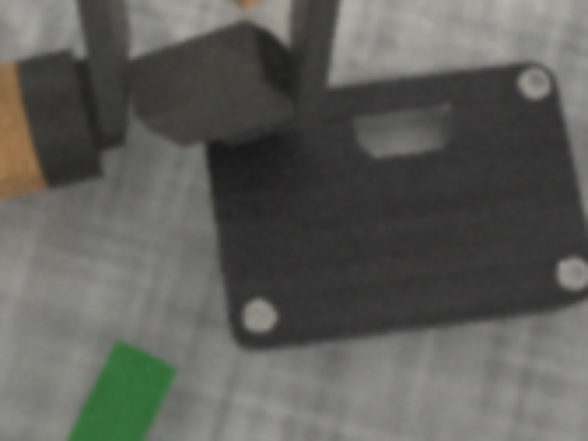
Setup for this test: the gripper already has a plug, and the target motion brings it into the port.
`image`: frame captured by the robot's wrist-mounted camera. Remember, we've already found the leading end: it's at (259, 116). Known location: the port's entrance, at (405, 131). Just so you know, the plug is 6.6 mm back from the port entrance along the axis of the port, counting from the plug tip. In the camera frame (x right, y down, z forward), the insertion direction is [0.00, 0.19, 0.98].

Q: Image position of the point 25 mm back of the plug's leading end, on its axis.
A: (202, 77)

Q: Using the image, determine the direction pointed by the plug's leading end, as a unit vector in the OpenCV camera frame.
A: [0.42, 0.12, 0.90]

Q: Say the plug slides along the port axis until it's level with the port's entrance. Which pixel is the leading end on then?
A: (258, 128)

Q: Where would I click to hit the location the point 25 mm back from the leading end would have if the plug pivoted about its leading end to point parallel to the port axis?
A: (266, 64)

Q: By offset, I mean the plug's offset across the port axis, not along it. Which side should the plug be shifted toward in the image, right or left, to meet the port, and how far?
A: Right, 27.4 mm

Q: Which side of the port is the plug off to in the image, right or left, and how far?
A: Left, 27.4 mm

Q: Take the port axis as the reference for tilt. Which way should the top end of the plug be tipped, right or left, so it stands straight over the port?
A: It should be tipped right.

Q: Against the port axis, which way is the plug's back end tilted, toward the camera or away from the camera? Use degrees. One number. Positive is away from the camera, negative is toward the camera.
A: -12

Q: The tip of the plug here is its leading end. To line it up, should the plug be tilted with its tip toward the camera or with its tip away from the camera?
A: Tilt it 12° with its tip toward the camera.

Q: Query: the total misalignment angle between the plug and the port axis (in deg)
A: 25 degrees
